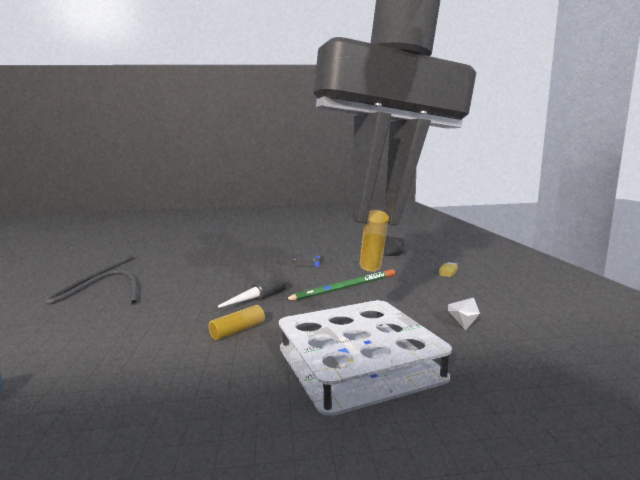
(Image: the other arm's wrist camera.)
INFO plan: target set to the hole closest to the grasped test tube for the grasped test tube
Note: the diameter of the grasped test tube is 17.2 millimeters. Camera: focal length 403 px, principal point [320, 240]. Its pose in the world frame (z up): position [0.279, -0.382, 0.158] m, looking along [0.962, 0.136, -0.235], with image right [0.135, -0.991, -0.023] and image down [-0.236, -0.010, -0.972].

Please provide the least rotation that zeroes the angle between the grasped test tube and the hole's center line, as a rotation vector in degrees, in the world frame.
[-6, 21, 0]

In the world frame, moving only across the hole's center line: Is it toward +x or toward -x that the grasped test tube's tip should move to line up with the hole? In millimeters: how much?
-x, 4.2 mm

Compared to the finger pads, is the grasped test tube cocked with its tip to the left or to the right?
Right

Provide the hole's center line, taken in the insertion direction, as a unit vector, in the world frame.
[0.00, 0.00, -1.00]

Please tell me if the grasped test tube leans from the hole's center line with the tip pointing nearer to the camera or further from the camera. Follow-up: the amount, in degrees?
Further, 21.4°

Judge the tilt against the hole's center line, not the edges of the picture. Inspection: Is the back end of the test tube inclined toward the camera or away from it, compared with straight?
The back end is inclined 21.4° toward the camera.

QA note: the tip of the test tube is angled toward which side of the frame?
Left

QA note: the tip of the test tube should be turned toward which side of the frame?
Right

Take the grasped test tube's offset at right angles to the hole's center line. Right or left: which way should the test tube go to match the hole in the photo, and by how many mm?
Right, 1.5 mm

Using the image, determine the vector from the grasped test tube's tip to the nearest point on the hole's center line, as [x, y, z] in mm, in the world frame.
[-4.2, -1.6, 0.0]

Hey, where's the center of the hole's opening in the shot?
[371, 313]

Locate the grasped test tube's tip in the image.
[370, 265]

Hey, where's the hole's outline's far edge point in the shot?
[371, 308]

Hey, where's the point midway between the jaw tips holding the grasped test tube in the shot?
[375, 223]

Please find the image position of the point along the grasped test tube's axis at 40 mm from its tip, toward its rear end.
[376, 223]

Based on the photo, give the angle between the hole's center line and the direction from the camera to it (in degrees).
66.2°

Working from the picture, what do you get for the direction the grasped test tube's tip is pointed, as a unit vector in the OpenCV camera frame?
[-0.03, 0.81, 0.58]

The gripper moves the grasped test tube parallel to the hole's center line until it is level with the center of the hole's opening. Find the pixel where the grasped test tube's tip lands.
[370, 310]

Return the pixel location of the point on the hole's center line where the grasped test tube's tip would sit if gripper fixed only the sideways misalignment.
[372, 267]
